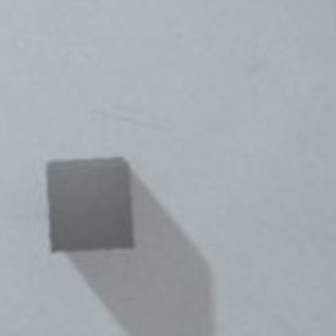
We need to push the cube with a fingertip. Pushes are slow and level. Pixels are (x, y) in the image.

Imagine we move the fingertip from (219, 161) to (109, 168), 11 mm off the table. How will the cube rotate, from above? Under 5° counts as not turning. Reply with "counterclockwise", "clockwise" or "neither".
counterclockwise
